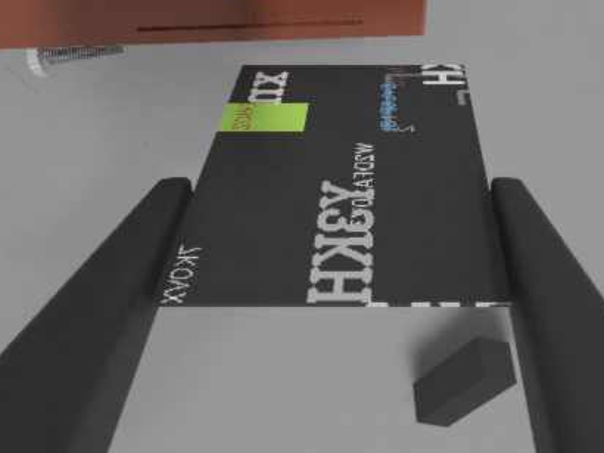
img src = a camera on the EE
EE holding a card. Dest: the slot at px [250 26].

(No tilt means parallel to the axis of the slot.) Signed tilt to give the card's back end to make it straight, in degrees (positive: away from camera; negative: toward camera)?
+18°
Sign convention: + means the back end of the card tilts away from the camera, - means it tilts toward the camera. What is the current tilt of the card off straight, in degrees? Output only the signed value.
-18
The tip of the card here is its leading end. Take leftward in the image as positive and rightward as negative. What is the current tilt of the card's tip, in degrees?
-5°
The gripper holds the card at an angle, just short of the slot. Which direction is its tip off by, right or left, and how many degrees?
Right, 5 degrees
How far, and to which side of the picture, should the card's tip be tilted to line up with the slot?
5° to the left
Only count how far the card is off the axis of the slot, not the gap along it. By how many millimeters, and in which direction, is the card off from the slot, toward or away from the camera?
4 mm away from the camera
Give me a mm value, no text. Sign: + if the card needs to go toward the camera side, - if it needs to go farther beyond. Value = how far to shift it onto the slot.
4
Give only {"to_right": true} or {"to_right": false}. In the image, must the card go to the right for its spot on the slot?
{"to_right": false}
